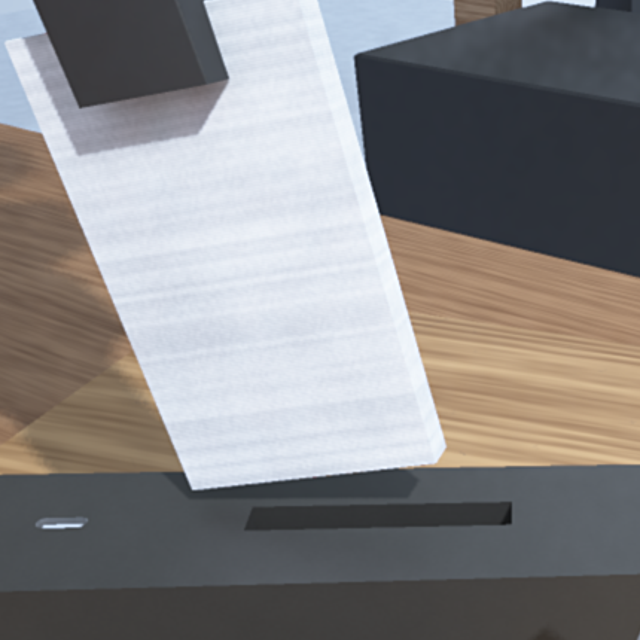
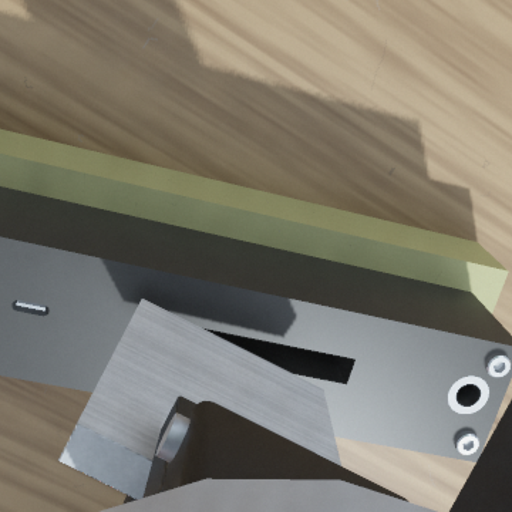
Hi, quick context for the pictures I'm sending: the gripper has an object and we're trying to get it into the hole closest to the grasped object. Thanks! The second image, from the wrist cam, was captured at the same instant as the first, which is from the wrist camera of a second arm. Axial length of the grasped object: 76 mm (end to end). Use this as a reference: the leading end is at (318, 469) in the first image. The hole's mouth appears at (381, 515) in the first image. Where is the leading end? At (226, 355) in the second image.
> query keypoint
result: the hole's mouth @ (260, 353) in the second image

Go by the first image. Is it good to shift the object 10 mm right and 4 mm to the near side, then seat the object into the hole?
No. Tilt the object's rear end 9° right and 11° to the near side, pivoting on its leading end. Twist it 11° counterclockwise, as seen from its rear end. Then make that move, and push it straight in.
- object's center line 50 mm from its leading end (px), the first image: (219, 189)
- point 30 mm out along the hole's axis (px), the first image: (363, 371)
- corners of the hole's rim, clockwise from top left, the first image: (252, 506), (512, 501), (511, 524), (243, 530)
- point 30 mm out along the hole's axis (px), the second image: (284, 423)
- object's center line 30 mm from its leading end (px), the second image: (222, 401)
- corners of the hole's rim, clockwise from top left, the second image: (169, 321), (355, 359), (346, 384), (162, 348)
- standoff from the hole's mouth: 9 mm
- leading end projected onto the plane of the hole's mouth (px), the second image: (222, 337)
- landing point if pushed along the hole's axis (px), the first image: (325, 509)
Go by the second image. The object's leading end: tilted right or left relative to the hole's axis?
right
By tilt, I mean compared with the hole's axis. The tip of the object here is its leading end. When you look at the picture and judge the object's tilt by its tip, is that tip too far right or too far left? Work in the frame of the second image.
The tip is too far right.
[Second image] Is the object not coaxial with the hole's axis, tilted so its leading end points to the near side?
no
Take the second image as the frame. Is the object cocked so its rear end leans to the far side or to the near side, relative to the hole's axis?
near side
